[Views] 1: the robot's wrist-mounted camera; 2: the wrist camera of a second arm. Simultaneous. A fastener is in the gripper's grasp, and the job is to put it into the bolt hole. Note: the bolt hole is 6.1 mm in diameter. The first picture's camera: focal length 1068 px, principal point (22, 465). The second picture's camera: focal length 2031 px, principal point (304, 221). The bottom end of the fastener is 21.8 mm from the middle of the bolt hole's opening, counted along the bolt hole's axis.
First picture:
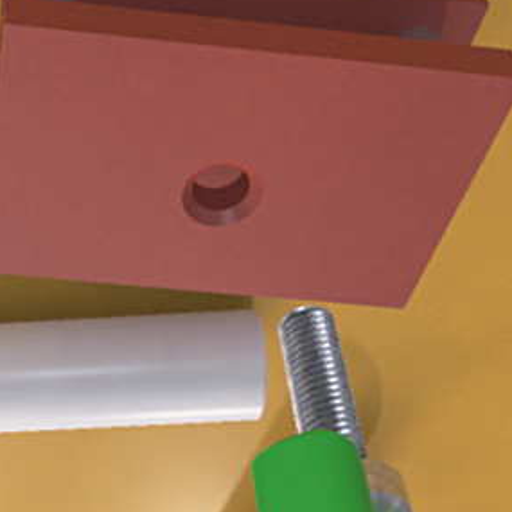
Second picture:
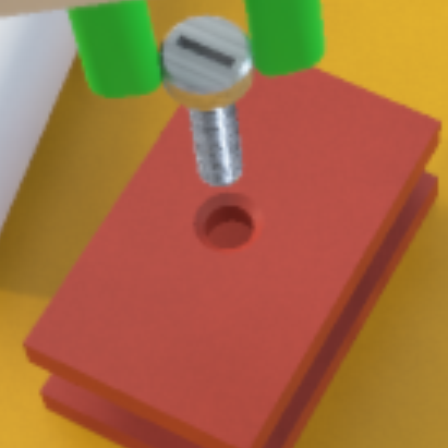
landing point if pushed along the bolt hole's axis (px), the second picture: (233, 263)
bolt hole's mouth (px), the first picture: (222, 194)
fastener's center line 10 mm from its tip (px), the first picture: (323, 407)
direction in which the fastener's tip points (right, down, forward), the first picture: [0.01, -0.79, 0.61]
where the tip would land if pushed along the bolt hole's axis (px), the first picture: (273, 173)
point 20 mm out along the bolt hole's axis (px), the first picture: (244, 330)
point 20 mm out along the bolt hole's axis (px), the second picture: (216, 134)
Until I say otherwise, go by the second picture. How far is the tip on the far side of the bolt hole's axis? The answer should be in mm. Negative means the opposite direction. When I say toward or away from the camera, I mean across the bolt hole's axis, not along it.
-5.6
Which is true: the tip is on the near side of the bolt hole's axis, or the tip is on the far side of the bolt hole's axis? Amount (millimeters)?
5.6 mm to the near side
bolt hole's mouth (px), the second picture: (228, 222)
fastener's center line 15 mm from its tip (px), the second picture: (210, 94)
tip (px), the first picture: (306, 323)
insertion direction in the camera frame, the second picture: [0.03, 0.49, 0.87]
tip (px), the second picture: (220, 168)
